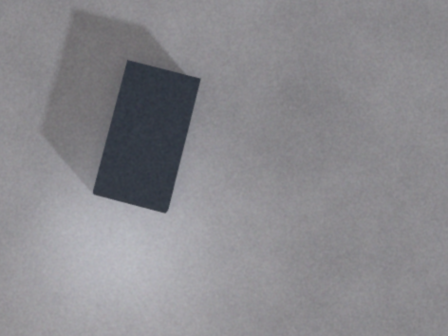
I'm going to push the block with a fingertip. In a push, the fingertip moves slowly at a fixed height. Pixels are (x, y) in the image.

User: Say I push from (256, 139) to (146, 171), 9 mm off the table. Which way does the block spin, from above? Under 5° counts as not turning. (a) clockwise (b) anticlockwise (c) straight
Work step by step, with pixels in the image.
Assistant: In the image, it goes mostly left.
The center of mass is at (146, 137).
The push's line passes below the center of mass.
Pushing left, below the center of mass, turns it clockwise.
Answer: a
